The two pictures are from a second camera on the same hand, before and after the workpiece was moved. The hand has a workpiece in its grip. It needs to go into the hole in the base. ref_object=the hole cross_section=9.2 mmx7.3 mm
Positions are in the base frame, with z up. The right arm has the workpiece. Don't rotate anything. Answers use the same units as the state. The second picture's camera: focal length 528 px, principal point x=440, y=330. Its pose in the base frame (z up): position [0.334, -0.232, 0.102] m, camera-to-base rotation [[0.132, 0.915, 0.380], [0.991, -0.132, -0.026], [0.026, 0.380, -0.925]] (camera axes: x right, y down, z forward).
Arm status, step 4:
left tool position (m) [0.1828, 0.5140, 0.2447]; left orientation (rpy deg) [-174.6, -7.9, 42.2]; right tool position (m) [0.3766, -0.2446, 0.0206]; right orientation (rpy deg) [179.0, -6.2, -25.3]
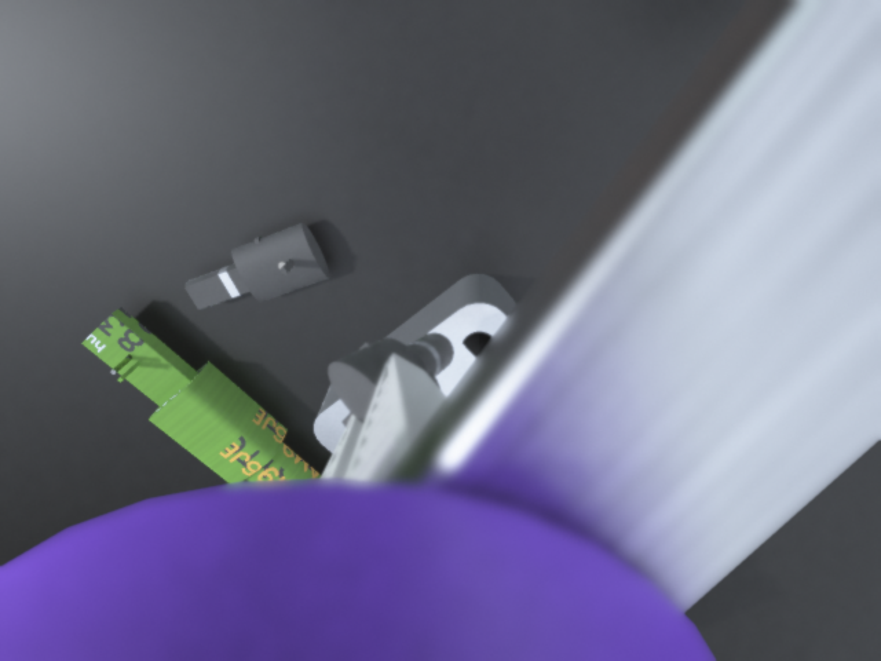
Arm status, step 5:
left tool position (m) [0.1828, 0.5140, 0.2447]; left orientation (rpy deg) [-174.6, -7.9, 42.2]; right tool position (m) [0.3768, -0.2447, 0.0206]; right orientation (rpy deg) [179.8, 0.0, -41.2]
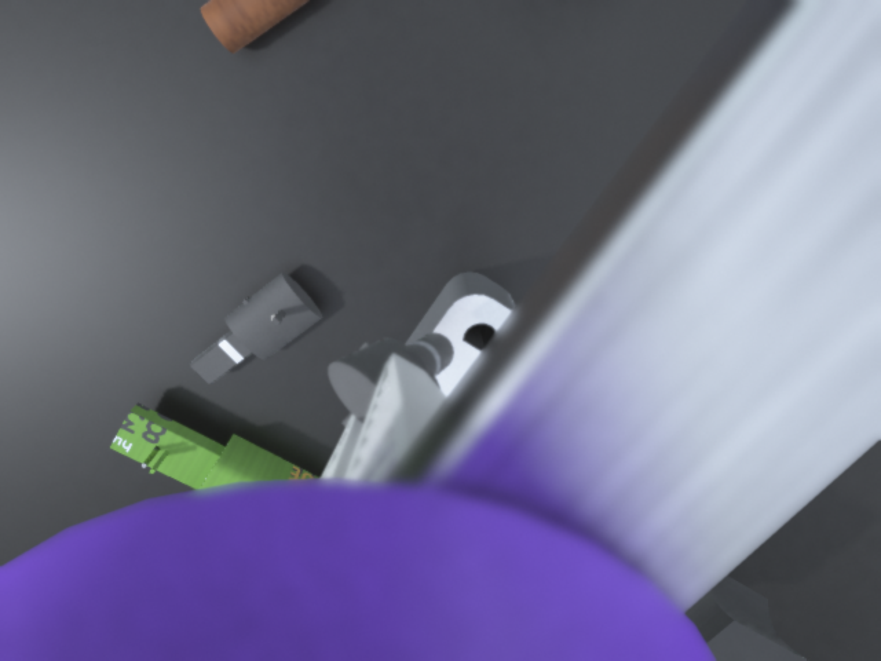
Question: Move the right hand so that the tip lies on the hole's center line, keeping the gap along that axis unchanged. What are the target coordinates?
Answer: [0.3813, -0.2337, 0.0206]
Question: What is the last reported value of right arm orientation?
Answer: [179.8, 0.0, -41.2]
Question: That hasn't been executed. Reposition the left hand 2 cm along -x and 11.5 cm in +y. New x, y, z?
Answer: [0.1628, 0.6290, 0.2447]
